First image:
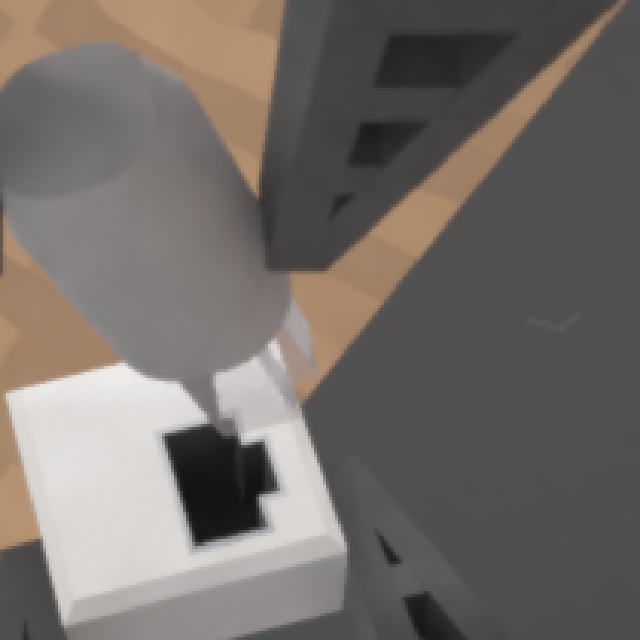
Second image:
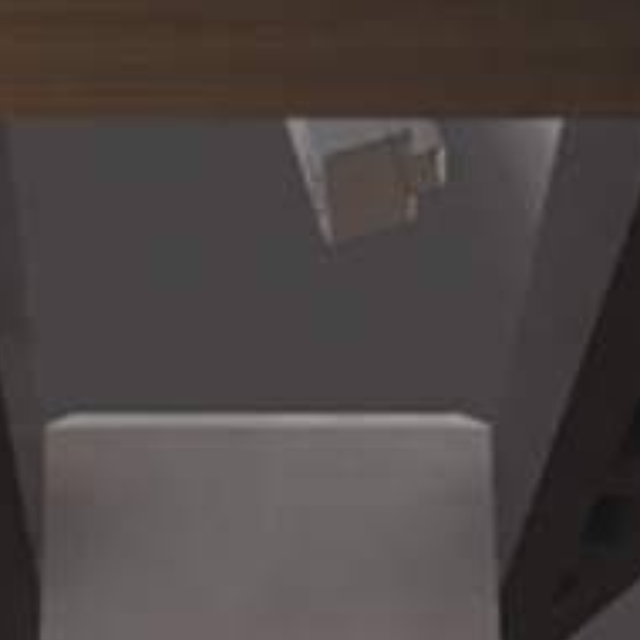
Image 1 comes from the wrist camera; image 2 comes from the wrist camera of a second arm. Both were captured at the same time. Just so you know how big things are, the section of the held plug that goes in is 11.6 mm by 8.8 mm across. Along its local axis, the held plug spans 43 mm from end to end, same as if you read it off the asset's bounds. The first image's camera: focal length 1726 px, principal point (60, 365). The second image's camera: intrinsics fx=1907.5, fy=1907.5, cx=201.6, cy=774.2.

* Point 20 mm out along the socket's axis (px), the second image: (310, 209)
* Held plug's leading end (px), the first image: (251, 367)

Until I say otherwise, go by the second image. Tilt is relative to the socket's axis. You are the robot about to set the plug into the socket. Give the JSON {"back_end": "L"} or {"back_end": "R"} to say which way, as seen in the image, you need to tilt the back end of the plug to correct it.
{"back_end": "R"}
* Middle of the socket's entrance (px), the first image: (213, 480)
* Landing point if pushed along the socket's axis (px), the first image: (255, 470)
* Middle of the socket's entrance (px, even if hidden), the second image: (315, 469)
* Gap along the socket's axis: 21.3 mm

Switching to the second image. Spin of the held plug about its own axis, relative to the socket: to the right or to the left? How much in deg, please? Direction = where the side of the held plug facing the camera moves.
Left, 8°
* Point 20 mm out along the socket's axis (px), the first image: (205, 385)
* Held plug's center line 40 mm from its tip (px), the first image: (83, 138)
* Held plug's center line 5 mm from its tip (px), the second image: (348, 132)
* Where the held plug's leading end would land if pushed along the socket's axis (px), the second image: (376, 469)
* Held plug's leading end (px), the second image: (368, 191)

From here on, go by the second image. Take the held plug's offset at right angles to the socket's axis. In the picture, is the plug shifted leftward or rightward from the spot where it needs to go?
It's shifted rightward.

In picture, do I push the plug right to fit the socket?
No
